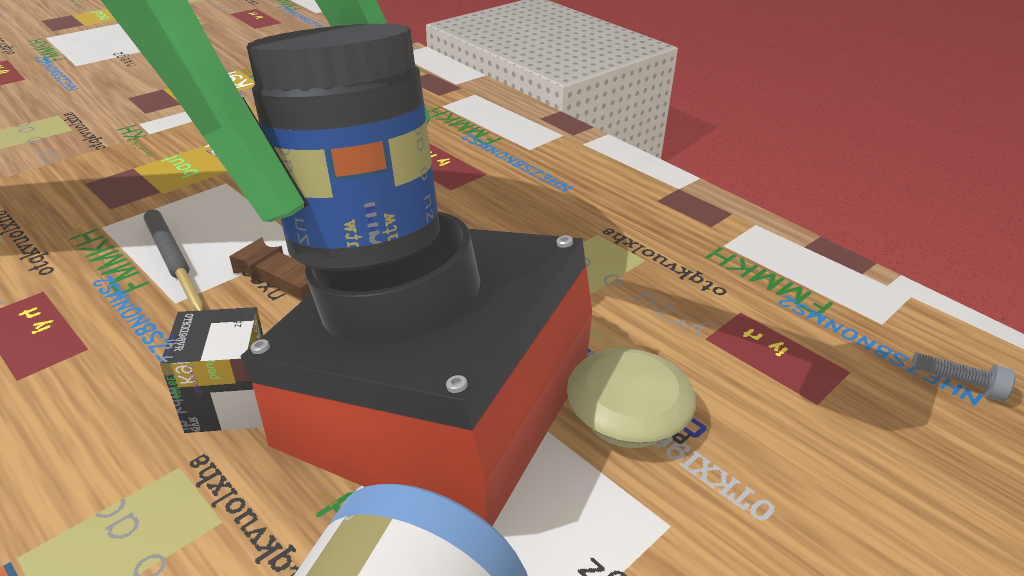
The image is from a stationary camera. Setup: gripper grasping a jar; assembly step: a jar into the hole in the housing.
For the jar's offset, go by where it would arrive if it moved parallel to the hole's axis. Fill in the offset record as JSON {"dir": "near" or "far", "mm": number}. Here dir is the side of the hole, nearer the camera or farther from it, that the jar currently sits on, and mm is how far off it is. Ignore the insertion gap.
{"dir": "far", "mm": 3.5}
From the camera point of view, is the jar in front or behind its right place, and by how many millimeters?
Behind, 3.5 mm
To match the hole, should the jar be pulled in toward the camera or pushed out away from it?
Pulled in
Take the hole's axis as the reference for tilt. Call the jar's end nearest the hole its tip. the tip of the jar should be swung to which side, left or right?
right
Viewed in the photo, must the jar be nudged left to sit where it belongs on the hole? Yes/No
No
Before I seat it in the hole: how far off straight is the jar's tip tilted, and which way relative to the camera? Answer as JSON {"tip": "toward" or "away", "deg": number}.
{"tip": "toward", "deg": 5}
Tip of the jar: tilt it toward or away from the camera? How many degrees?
Away, 5°
